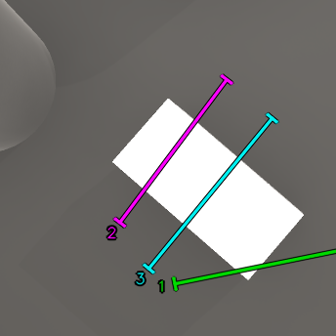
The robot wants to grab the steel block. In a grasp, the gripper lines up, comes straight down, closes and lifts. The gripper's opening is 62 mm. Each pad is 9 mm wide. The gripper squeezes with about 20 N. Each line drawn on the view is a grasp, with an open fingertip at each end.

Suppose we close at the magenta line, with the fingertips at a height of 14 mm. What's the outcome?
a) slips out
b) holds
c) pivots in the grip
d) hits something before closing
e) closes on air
b
